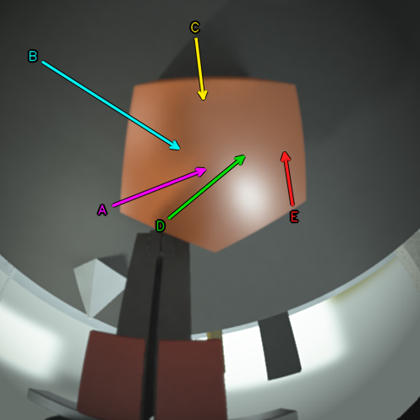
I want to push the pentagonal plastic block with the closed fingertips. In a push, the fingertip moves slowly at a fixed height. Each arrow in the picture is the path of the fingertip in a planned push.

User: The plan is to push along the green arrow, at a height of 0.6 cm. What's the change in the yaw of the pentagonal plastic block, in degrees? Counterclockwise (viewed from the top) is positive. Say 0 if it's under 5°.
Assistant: 48
